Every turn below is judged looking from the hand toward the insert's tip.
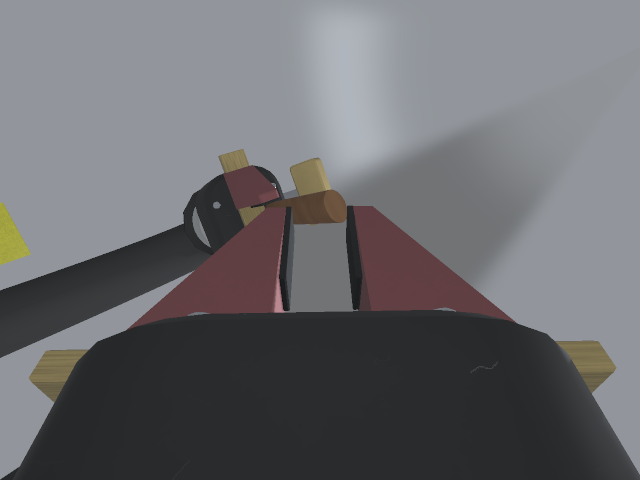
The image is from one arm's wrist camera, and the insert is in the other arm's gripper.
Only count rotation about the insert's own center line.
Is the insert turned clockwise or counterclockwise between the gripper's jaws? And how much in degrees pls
9.8° clockwise
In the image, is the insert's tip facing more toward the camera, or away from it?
Toward
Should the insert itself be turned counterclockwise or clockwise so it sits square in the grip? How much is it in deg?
9.8° counterclockwise
